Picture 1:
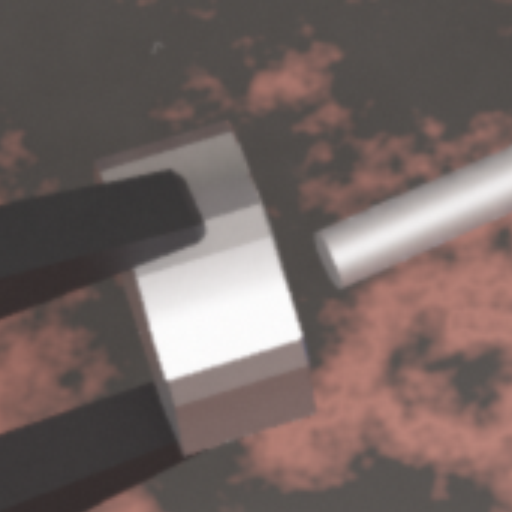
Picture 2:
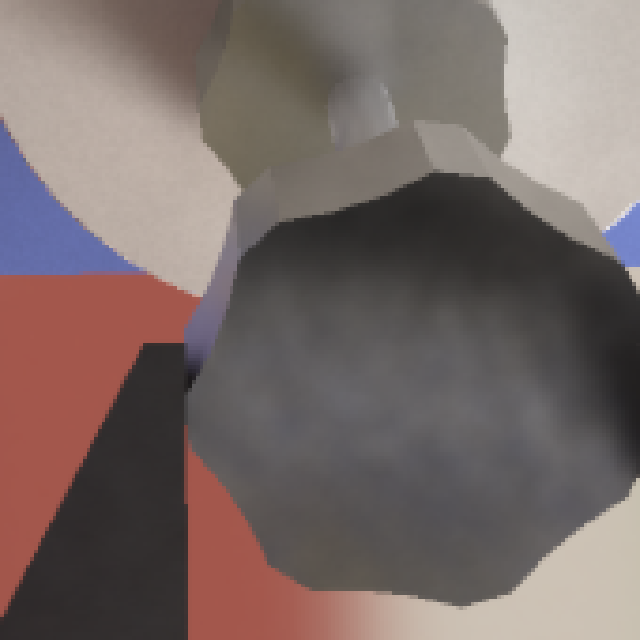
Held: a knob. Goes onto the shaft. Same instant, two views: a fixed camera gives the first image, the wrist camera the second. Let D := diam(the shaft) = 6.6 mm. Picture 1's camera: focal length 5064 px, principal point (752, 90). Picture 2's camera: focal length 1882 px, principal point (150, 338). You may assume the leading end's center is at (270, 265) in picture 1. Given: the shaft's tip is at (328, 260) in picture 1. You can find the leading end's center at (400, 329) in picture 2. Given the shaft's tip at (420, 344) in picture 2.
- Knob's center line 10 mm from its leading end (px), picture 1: (179, 293)
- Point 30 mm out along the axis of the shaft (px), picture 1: (68, 375)
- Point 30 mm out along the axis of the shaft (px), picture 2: (478, 566)
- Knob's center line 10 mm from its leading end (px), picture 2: (414, 377)
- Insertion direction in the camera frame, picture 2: [0.00, -0.49, 0.87]
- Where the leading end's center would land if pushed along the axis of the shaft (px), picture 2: (392, 298)
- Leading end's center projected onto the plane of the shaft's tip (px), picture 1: (312, 246)

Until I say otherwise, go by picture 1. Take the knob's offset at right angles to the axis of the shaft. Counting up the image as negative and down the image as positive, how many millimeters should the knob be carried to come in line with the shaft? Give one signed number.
+2.0 mm

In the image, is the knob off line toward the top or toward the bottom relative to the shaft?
Toward the top

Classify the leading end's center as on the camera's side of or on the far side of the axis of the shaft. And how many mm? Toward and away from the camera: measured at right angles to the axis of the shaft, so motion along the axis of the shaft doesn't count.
4.4 mm to the far side

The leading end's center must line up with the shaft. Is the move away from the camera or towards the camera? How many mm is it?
4.4 mm towards

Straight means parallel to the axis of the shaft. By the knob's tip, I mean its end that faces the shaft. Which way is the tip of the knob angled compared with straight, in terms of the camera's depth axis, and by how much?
Toward the camera, 6°

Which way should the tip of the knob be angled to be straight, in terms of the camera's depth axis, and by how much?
Away from the camera, 6°
